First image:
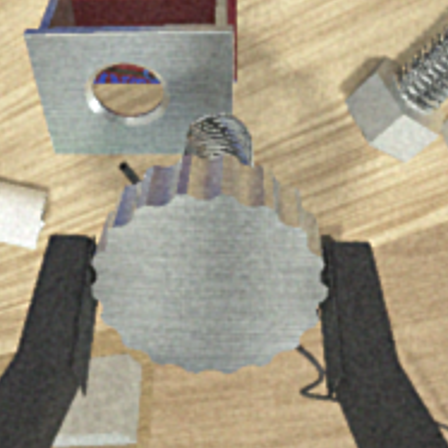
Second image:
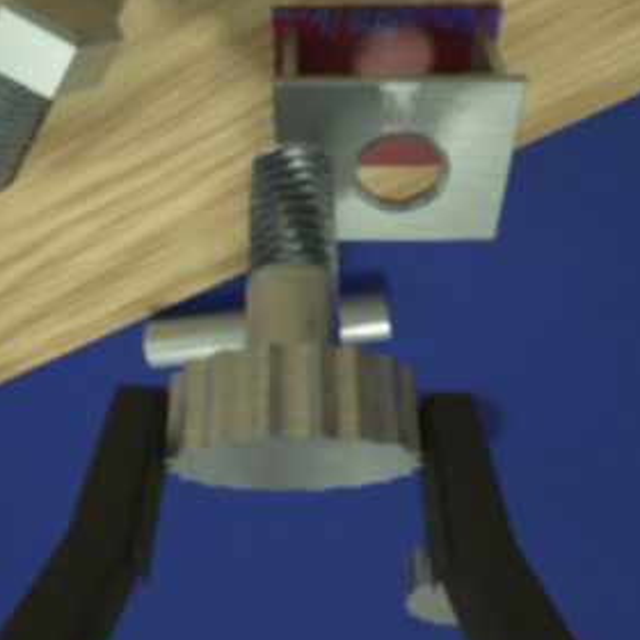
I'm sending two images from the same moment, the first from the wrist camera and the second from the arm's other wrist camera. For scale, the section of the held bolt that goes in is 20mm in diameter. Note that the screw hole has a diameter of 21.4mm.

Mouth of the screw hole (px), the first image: [127, 95]
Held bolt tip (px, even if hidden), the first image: [218, 141]
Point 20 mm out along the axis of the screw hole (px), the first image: [119, 144]
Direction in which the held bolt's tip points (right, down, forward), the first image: [0.03, -0.38, 0.92]
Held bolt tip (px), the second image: [292, 165]
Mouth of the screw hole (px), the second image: [400, 174]
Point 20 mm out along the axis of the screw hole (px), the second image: [408, 225]
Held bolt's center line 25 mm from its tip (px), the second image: [292, 259]
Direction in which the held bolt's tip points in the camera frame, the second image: [-0.02, -0.86, 0.50]
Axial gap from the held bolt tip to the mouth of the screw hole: 9.6 mm
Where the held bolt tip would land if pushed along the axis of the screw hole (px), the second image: [292, 142]
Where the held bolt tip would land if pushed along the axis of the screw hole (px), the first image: [219, 118]
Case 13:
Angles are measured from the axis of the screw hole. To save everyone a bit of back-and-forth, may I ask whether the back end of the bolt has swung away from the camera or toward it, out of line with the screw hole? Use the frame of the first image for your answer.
Toward
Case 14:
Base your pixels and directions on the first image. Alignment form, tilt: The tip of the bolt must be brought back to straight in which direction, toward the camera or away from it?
The tip must be brought back 19° toward the camera.
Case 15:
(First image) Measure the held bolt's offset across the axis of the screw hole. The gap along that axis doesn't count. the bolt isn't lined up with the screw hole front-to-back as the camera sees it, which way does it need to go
forward, toward the camera
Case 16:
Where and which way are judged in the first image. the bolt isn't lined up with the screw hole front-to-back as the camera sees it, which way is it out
back, away from the camera
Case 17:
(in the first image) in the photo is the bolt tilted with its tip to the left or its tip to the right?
right
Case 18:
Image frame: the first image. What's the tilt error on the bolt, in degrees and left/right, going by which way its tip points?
3° right
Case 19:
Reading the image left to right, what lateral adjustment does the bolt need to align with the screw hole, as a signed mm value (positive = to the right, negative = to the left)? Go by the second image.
+26.1 mm
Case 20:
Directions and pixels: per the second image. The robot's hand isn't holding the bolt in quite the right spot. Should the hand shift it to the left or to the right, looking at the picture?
It should shift it to the right.
